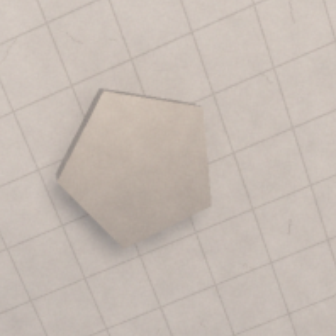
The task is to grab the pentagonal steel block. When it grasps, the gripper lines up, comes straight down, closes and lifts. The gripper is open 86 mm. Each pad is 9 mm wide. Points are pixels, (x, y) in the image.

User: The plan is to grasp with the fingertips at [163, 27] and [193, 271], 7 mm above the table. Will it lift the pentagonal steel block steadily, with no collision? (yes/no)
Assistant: yes
